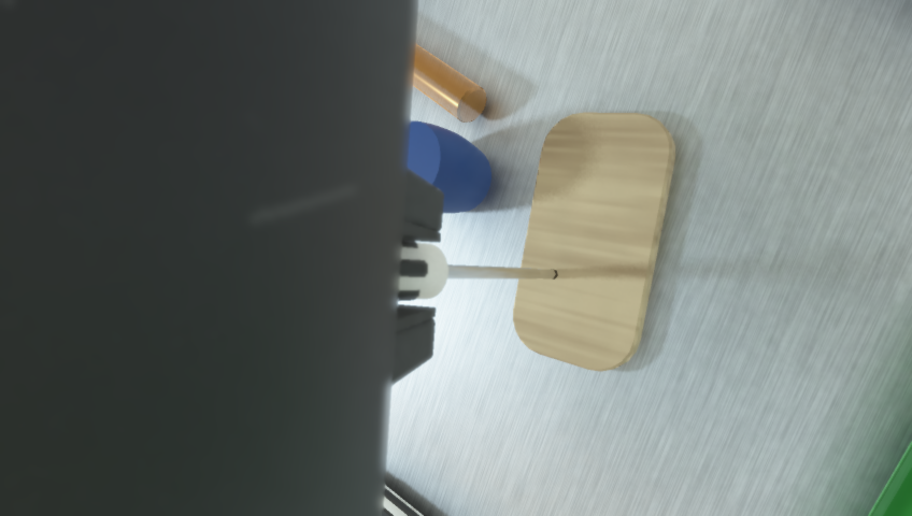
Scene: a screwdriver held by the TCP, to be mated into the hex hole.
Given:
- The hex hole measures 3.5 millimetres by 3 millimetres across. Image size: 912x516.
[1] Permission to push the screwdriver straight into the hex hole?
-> No. Tilt the screwdriver's back end 3° closer to the camera, pivoting on its tip. Twist it 7° clockwise, as seen from its back end. Then guide it straight in.
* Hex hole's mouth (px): (552, 274)
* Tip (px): (551, 274)
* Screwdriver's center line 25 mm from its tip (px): (507, 273)
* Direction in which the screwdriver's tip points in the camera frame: [0.61, 0.05, 0.79]
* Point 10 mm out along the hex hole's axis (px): (538, 273)
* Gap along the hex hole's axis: 1.3 mm
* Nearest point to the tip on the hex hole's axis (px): (551, 274)
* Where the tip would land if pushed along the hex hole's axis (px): (552, 274)
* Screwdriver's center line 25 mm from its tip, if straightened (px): (512, 272)
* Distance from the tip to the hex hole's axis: 0.1 mm
